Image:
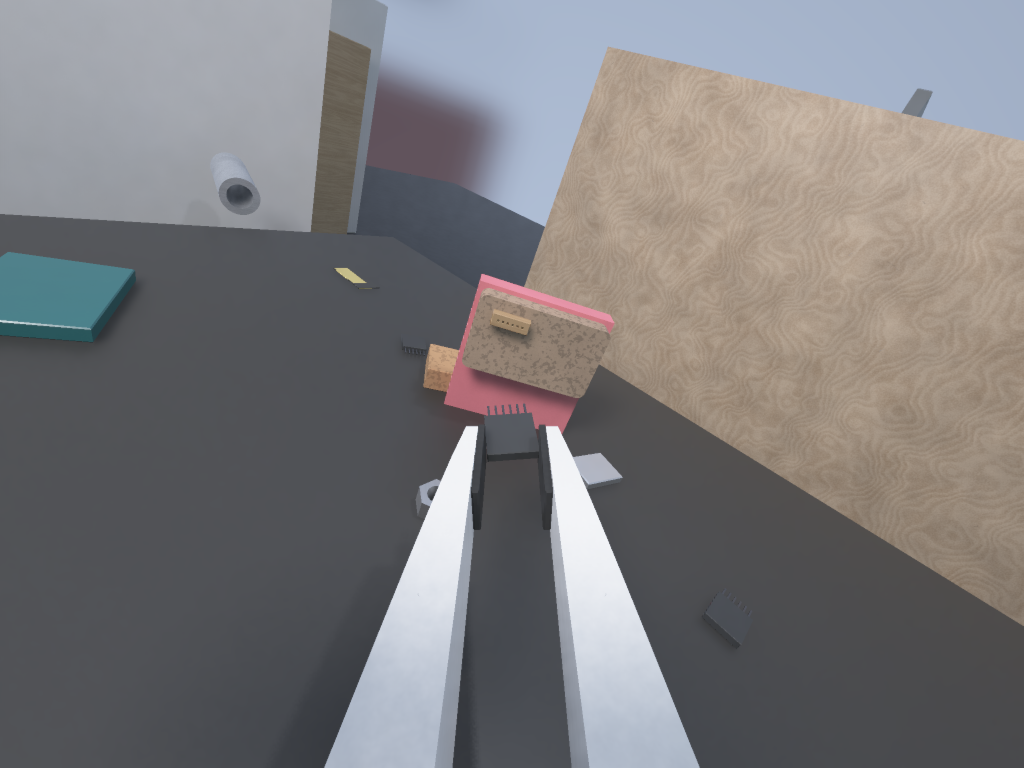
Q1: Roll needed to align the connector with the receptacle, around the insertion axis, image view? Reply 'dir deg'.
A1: cw 18.1
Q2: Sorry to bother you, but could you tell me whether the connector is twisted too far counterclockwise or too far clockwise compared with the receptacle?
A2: Counterclockwise
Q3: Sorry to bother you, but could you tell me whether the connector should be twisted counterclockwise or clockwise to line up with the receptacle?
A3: Clockwise
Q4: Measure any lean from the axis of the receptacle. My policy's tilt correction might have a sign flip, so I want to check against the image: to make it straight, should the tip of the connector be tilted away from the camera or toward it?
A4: The tip should be tilted away from the camera.
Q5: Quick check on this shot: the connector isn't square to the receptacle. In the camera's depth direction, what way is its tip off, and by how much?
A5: Toward the camera, 7.2°
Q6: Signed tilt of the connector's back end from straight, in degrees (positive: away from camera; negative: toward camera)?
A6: +7.2°
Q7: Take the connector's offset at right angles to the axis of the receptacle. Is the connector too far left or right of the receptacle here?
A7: left
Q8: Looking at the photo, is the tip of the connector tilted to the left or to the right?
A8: To the left.
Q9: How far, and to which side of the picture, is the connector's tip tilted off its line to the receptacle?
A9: 6.1° to the left
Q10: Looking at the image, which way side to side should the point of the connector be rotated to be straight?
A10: Right
